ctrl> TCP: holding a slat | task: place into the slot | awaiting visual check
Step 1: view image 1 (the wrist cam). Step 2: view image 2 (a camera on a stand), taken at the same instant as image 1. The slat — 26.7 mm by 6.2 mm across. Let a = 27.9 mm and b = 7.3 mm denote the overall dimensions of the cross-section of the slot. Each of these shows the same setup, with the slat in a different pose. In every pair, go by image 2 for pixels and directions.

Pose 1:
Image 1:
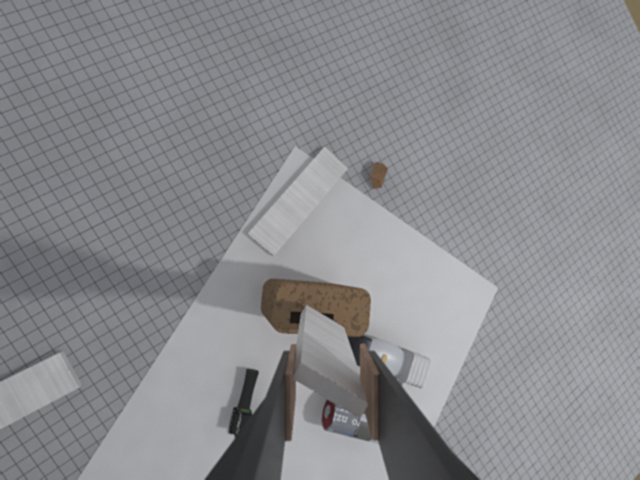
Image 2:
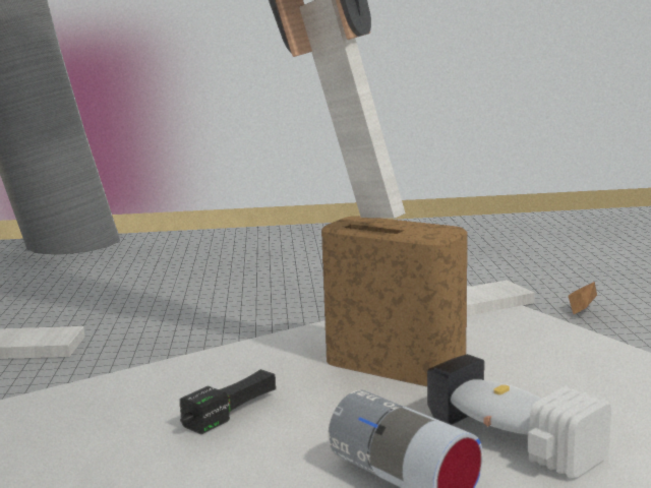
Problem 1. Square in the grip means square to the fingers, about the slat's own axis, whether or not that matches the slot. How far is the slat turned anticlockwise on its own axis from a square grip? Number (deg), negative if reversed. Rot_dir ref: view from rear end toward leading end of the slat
-31.2
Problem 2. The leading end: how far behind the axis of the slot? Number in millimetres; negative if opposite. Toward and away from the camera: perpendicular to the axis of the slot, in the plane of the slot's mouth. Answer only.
-2
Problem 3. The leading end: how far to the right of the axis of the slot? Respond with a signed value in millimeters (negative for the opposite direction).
4
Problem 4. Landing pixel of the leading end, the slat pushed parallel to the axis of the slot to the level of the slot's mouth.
(382, 229)
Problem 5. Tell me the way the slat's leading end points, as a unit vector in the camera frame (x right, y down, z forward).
[0.29, 0.93, 0.21]
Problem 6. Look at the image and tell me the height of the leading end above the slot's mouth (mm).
6

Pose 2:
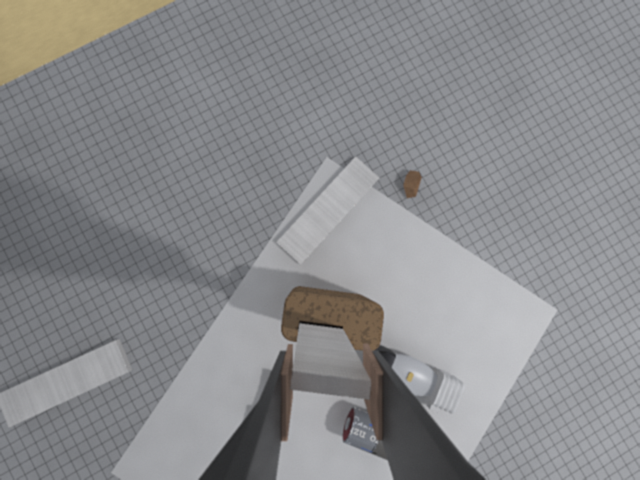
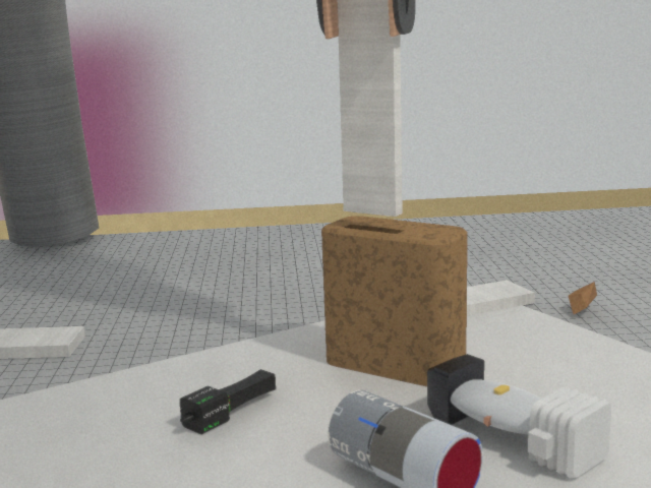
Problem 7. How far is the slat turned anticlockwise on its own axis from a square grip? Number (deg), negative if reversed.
-7.6
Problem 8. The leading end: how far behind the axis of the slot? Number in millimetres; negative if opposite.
0
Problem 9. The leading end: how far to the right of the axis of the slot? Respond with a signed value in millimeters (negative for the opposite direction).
0
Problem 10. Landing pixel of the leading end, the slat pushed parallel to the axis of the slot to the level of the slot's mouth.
(372, 228)
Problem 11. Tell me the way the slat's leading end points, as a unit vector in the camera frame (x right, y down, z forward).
[0.03, 0.97, 0.26]
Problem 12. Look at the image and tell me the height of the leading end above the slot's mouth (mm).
7

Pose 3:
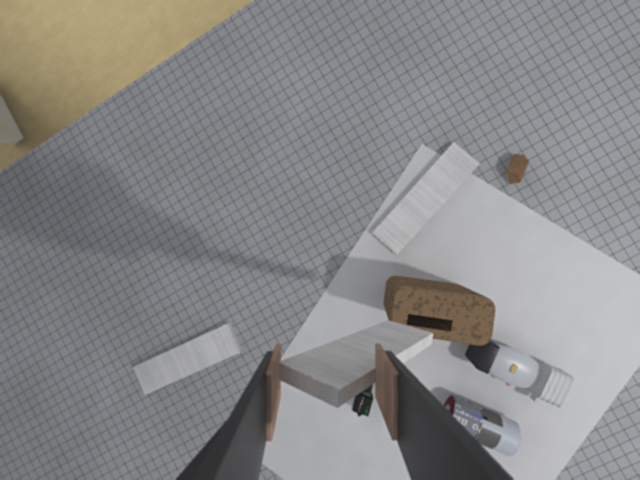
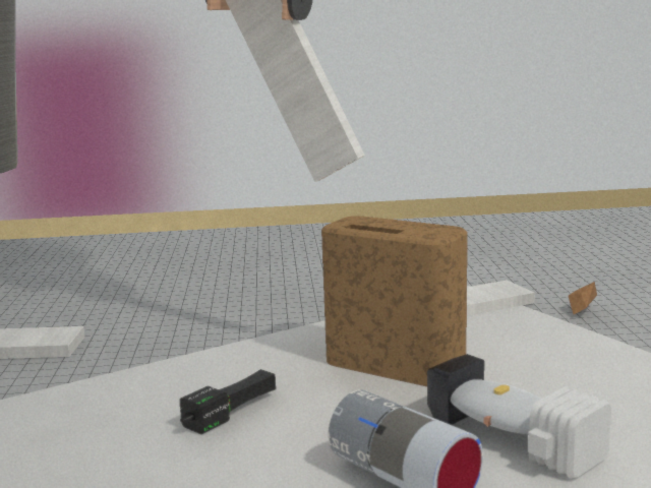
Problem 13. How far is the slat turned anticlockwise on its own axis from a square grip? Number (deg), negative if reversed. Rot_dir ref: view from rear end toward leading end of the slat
-8.7
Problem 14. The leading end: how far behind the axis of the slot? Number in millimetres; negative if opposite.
7
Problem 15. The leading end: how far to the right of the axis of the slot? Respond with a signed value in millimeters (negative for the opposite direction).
-14
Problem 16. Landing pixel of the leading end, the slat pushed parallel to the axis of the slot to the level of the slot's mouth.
(341, 225)
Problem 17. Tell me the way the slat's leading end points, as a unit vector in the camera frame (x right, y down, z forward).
[0.44, 0.90, 0.00]
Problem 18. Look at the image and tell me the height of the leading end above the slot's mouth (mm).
26
